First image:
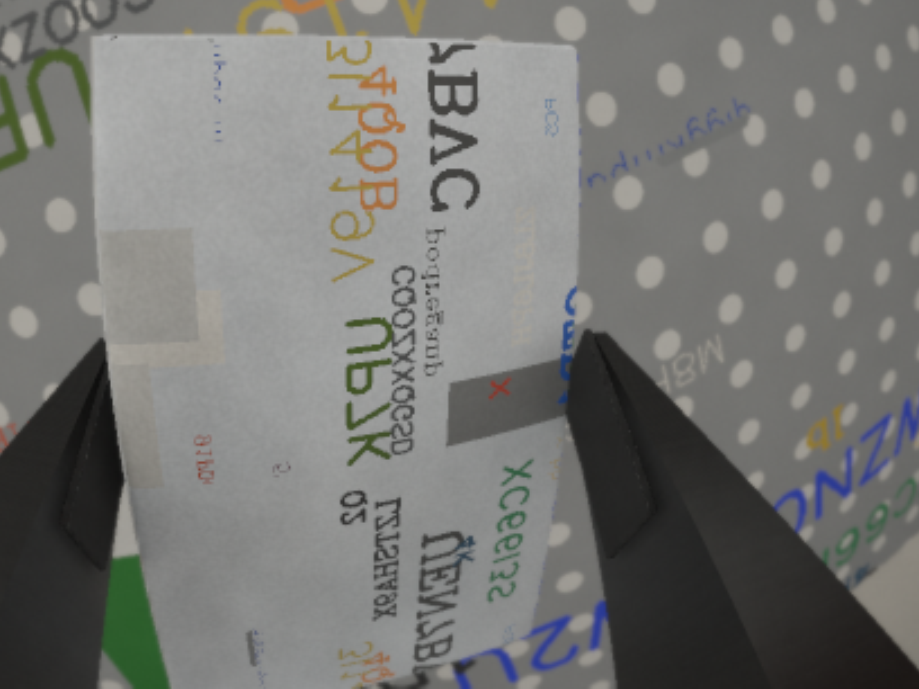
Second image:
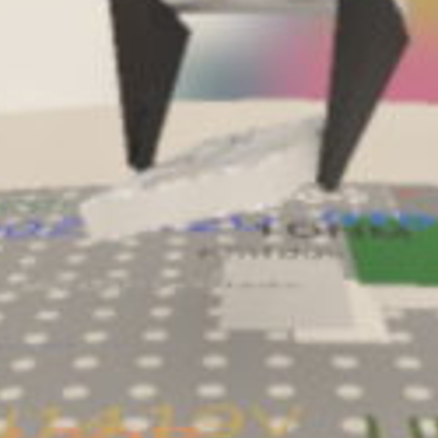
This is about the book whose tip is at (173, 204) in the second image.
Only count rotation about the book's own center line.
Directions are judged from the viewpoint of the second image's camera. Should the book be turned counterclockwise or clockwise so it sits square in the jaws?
Clockwise
